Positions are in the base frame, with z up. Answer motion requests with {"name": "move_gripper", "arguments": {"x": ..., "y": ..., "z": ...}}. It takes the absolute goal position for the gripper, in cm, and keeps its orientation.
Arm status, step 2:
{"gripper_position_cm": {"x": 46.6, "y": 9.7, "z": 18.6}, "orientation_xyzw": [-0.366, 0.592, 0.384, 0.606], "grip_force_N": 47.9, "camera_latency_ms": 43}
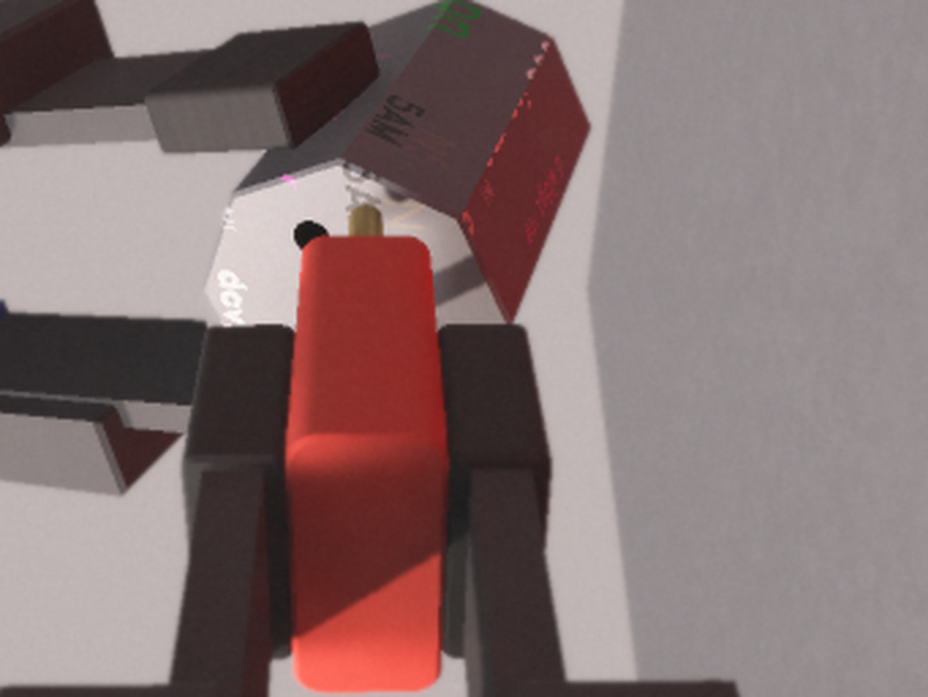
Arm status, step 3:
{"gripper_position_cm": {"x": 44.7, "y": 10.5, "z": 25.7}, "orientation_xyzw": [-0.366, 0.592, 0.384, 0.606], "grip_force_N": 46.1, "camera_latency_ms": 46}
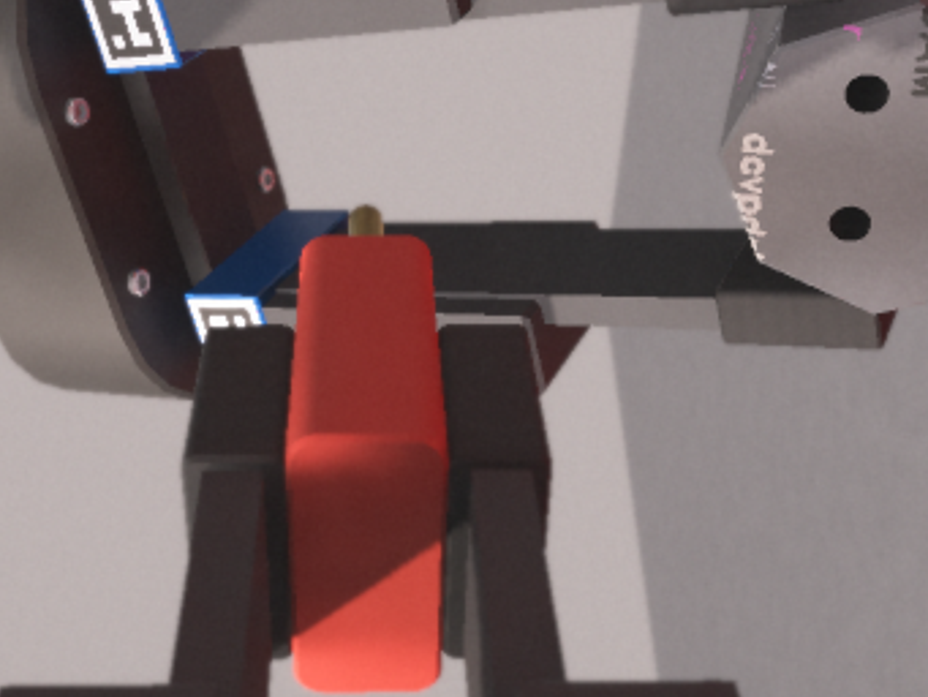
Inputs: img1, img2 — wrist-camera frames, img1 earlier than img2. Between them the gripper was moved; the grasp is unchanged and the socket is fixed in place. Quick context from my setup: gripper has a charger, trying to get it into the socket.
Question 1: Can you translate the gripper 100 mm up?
{"name": "move_gripper", "arguments": {"x": 44.7, "y": 10.5, "z": 35.7}}
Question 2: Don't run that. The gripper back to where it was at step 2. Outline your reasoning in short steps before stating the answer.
Now at {"x": 44.7, "y": 10.5, "z": 25.7}
Move by {"x": 1.9, "y": -0.8, "z": -7.1}
x: 44.7 + 1.9 = 46.6
y: 10.5 - 0.8 = 9.7
z: 25.7 - 7.1 = 18.6
So: {"name": "move_gripper", "arguments": {"x": 46.6, "y": 9.7, "z": 18.6}}
